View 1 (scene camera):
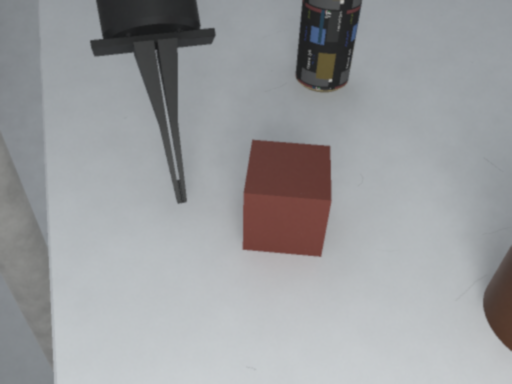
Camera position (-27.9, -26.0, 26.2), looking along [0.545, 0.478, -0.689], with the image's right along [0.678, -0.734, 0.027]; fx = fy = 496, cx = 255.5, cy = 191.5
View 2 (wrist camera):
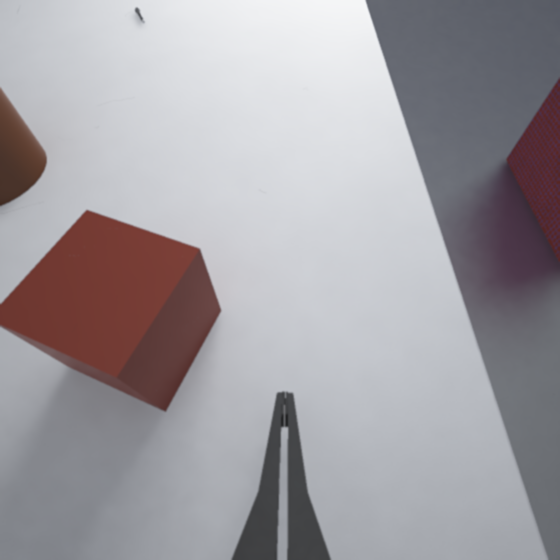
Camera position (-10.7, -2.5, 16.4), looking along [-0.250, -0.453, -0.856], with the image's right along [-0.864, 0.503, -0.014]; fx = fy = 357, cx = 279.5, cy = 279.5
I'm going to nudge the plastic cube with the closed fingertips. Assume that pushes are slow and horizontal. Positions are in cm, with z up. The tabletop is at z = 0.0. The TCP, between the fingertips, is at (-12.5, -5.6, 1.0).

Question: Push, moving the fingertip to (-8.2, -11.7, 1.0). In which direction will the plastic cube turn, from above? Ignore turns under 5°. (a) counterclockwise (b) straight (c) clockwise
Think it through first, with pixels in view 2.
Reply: The push goes from (285, 397) to (139, 329).
In view 2, it goes mostly left.
The center of mass is at (127, 313). Projected to the push's height, it's at (141, 329).
The push's line passes through the center of mass.
Pushing left, through the center of mass, slides it with almost no turn.
Answer: b

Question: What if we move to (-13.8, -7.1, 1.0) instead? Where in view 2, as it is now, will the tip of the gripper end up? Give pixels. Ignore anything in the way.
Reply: (292, 350)
